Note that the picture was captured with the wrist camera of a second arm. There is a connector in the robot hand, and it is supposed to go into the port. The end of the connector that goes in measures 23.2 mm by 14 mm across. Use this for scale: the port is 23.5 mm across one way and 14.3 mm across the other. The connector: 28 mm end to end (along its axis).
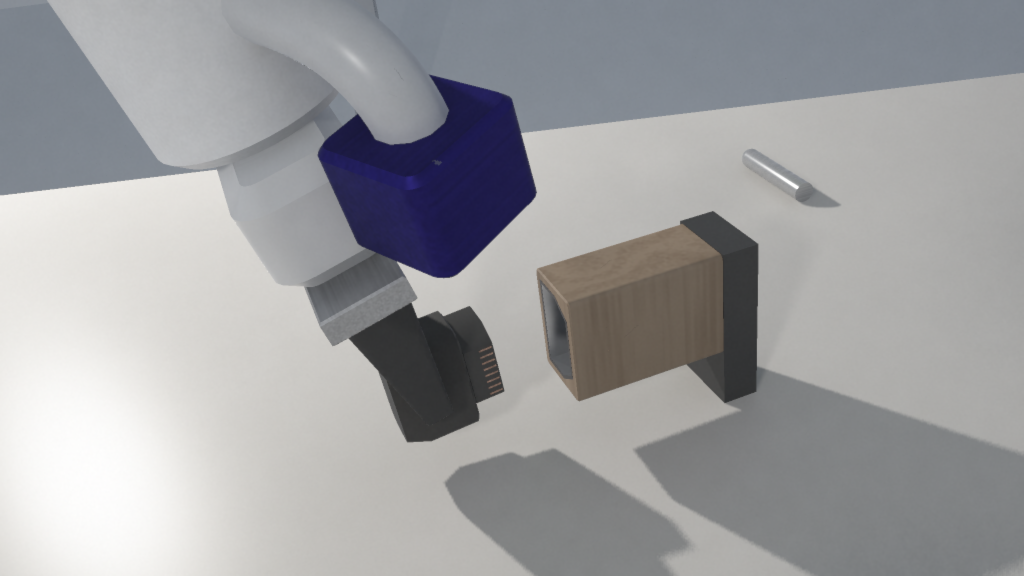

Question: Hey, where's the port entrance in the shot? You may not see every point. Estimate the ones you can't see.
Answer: [557, 335]

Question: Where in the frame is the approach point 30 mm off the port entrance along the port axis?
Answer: [446, 371]

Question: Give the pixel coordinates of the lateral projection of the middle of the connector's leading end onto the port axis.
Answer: [498, 354]

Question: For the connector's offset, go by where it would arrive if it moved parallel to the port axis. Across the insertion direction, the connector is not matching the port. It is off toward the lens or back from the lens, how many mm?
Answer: Back from the lens, 10.9 mm.

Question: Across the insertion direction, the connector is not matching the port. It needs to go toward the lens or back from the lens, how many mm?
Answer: Toward the lens, 10.9 mm.

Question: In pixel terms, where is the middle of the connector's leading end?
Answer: [488, 353]

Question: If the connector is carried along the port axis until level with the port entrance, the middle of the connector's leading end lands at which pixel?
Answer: [545, 335]

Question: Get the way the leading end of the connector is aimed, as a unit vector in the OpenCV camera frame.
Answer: [0.90, -0.36, 0.23]

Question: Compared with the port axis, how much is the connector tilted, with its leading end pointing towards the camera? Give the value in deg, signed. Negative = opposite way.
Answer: 1

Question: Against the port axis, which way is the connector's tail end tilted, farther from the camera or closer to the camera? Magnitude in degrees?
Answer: 1° farther

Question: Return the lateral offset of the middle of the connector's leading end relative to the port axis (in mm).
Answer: 11.0
